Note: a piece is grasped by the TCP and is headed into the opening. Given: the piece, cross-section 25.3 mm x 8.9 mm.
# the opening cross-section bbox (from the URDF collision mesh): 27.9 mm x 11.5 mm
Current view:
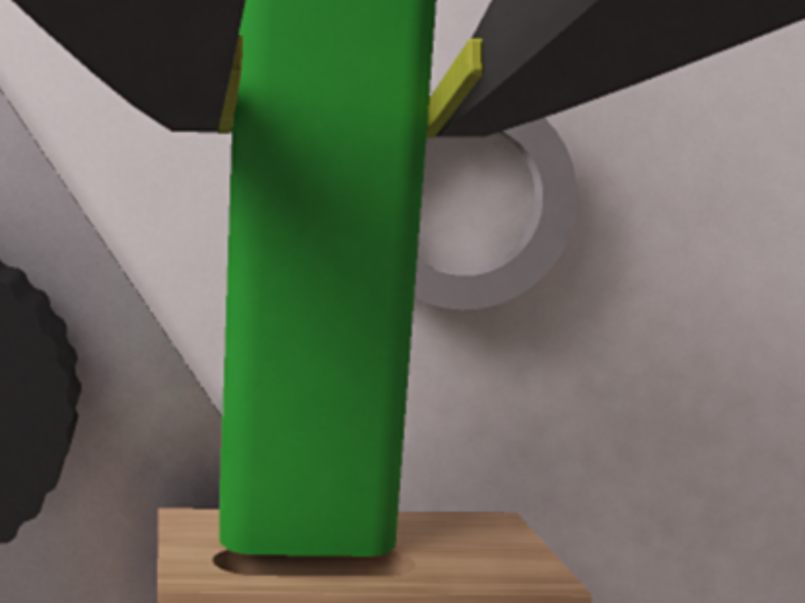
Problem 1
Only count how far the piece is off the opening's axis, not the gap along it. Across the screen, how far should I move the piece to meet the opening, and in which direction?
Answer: 1 mm to the right

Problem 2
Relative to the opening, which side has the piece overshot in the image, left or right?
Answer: Left

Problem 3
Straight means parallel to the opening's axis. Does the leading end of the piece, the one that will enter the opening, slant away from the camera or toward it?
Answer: away

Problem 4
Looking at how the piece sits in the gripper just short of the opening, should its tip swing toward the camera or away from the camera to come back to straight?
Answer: Its tip should swing 9° toward the camera.

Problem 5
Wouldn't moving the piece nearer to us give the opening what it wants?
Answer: Yes

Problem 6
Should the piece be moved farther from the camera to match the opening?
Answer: No
